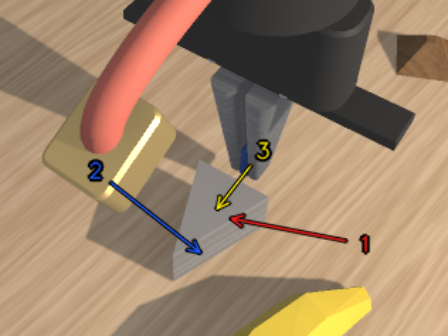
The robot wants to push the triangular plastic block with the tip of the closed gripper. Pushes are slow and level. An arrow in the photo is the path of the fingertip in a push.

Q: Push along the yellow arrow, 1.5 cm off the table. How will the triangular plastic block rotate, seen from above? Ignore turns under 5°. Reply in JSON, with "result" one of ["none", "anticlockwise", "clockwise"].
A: {"result": "none"}
